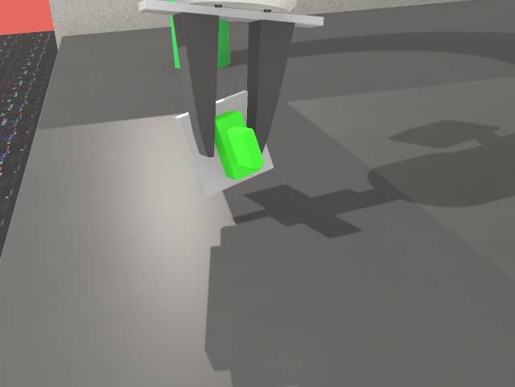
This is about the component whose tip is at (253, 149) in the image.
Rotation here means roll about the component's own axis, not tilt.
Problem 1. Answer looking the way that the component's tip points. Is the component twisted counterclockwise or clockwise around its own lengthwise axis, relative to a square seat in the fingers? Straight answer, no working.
Clockwise

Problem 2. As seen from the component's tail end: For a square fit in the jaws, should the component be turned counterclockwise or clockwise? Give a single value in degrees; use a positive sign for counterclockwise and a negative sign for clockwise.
+21.8
